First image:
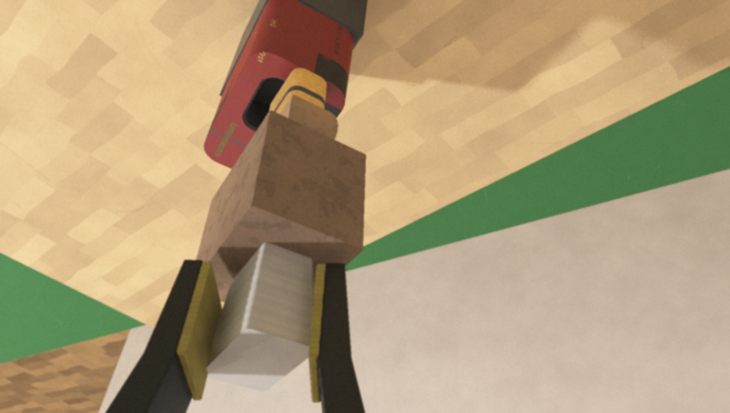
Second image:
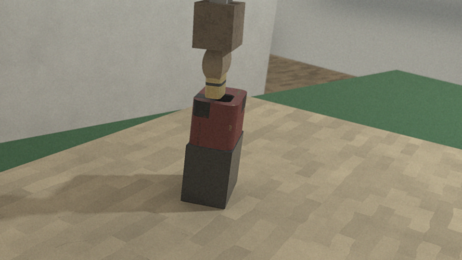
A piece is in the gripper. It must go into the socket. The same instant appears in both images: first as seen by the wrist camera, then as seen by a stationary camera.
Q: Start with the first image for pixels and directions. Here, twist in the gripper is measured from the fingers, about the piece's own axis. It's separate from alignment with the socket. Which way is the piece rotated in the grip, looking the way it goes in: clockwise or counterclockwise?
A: clockwise

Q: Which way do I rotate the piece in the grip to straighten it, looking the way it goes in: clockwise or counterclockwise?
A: counterclockwise

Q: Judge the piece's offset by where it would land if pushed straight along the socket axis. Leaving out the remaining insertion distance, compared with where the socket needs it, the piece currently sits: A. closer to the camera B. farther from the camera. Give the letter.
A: A

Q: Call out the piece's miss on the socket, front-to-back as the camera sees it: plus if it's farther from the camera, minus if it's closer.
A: -11.6 mm

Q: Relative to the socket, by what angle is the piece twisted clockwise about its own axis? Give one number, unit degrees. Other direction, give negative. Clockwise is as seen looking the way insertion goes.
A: 2

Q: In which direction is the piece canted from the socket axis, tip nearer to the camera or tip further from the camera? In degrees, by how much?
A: 1° nearer

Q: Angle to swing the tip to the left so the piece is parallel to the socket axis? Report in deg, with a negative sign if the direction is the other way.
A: -3

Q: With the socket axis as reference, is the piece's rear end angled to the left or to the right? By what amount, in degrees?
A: 3° right

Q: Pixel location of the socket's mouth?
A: (274, 109)

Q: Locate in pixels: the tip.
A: (298, 94)

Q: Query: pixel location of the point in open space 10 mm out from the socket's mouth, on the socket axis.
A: (268, 129)

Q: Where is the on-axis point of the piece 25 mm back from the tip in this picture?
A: (289, 151)

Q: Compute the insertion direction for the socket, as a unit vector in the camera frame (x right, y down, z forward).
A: [0.07, -0.74, 0.67]

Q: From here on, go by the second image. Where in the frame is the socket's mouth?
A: (222, 97)

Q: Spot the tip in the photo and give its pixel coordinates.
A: (215, 95)

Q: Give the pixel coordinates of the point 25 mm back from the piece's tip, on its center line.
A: (217, 60)

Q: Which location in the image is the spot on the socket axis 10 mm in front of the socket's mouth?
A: (223, 84)

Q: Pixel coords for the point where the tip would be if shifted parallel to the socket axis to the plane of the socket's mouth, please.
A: (214, 100)

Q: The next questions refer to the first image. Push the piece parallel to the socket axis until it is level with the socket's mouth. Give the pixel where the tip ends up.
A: (300, 86)
